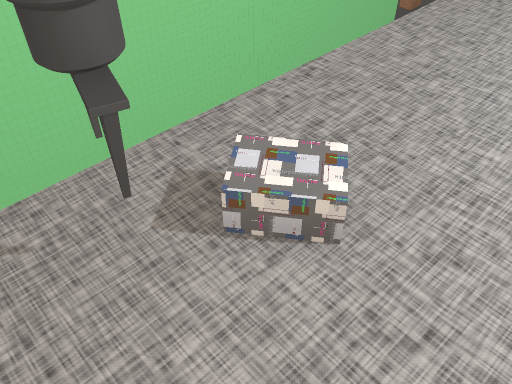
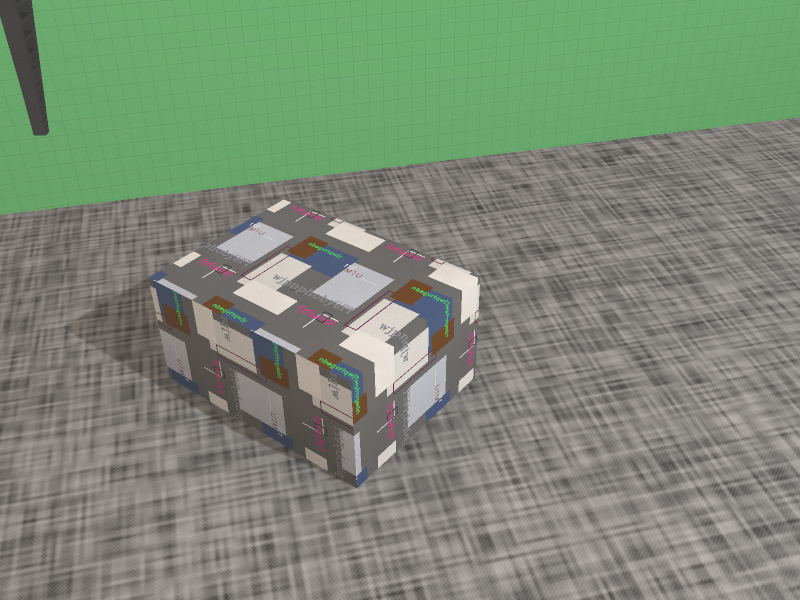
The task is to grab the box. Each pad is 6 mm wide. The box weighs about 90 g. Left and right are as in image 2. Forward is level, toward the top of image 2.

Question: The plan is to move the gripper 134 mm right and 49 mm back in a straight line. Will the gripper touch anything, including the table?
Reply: No
